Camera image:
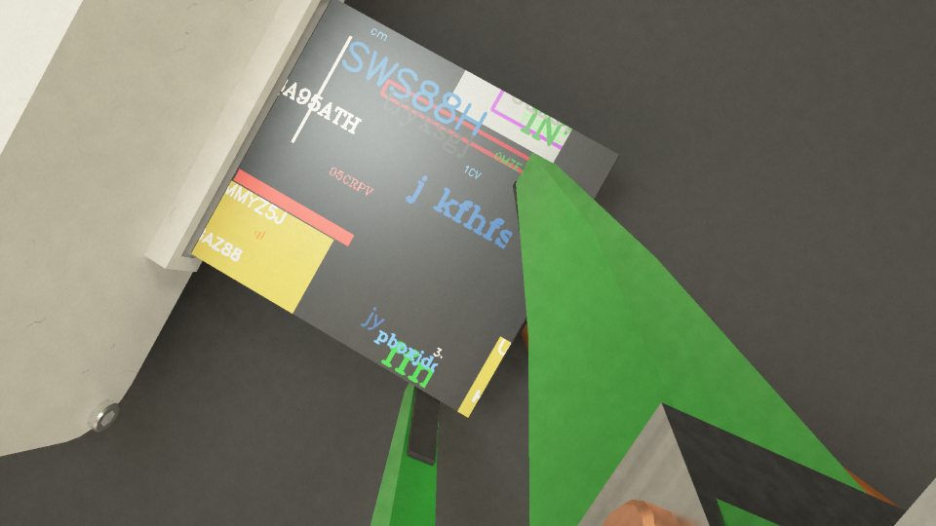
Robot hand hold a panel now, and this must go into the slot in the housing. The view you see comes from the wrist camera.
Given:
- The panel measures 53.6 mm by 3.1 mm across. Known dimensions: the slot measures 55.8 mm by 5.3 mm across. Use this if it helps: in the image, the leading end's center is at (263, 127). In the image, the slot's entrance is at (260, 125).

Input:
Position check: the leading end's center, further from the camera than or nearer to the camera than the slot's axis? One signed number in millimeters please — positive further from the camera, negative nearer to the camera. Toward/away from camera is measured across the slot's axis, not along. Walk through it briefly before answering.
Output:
Leading end at (263, 127), slot at (260, 125)
Gap along the axis ≈ 0.5 mm
Pushed straight in, it lands at (261, 126)
Its miss has a component of 0.9 px further from the camera
Scale that way ≈ 2.69 px/mm
Offset = 0.9 / 2.69 = 0.3 mm
Answer: 0.3

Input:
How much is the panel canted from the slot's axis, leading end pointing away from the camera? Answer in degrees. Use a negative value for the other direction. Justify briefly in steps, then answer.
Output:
If it were straight, the panel would be seen about 62° from end-on
It's seen about 68° from end-on
Its tail end leans 68 - 62 = 6° further from the camera, so its leading end points nearer to the camera
Answer: -6

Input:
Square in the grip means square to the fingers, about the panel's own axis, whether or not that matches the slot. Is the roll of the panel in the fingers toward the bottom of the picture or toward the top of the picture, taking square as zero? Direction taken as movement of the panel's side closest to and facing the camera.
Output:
up
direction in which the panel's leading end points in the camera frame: [-0.86, -0.50, 0.09]
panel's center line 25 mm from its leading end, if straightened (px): (375, 190)
